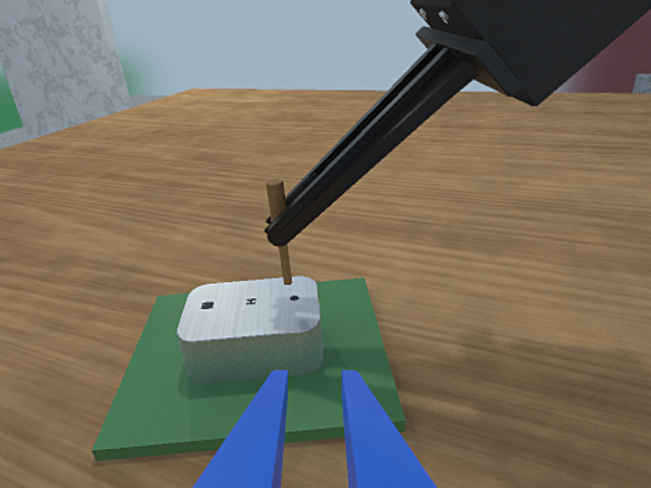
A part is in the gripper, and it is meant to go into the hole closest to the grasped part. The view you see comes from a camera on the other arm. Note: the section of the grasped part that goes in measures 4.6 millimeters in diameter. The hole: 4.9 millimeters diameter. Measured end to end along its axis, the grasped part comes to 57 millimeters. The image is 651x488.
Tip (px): x=288, y=282
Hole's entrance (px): x=294, y=297
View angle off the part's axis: 59 degrees
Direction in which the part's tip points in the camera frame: [0.09, 0.91, 0.40]
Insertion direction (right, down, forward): [0.06, 0.89, 0.44]
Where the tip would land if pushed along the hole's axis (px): x=289, y=298
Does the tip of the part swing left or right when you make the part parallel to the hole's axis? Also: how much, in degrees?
Left, 1 degree
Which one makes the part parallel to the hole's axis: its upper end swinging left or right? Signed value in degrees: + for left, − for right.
-1
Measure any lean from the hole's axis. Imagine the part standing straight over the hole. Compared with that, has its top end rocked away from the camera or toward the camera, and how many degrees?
Away from the camera, 3 degrees.
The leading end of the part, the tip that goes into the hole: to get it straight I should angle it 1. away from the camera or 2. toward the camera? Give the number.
1
